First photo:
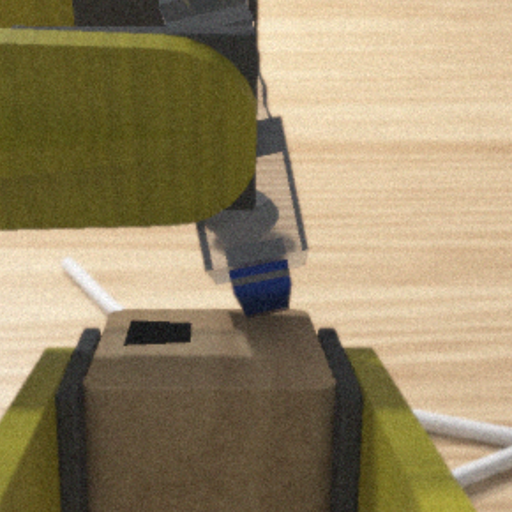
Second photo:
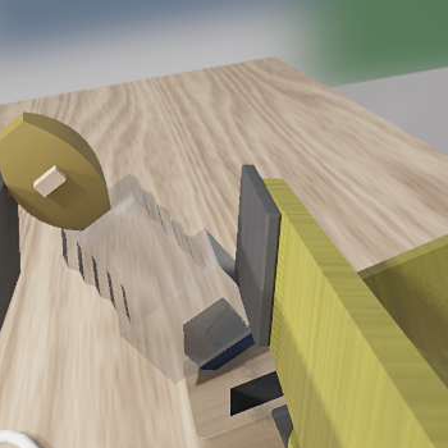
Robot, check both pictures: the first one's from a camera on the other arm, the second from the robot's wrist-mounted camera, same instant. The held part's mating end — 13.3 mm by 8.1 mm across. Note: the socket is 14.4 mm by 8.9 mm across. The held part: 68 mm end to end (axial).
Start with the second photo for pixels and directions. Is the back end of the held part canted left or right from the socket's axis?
left
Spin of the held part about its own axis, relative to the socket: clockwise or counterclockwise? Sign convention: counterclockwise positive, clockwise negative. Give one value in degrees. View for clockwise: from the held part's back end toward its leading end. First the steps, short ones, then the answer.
Across its leading end, its midline runs from (213, 360) to (250, 335)
Matched to the socket, that would run from (213, 361) to (250, 334)
So it's rolled about 2° clockwise
=> -2
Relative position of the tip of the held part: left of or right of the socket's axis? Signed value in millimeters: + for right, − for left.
-2.0
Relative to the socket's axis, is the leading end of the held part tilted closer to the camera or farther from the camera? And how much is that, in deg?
farther, 12 degrees
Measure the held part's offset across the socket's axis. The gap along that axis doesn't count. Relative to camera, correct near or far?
Near
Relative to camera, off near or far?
Far
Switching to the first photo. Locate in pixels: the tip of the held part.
(268, 312)
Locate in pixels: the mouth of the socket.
(159, 332)
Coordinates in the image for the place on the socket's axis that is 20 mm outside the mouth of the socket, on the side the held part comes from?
(157, 186)
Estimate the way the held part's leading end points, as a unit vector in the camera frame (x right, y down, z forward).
[0.20, 0.98, 0.02]
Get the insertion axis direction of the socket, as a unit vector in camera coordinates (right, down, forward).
[0.00, 0.95, 0.31]
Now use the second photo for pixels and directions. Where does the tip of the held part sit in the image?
(231, 348)
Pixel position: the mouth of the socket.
(261, 390)
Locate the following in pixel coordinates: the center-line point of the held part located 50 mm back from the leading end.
(77, 195)
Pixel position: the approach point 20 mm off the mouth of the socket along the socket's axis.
(224, 304)
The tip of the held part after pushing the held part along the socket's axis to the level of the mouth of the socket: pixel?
(235, 356)
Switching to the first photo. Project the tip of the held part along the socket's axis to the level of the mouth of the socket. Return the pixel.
(267, 327)
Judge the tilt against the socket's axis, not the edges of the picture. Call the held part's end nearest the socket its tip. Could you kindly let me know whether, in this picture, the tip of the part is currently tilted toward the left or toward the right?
The tip is tilted toward the right.
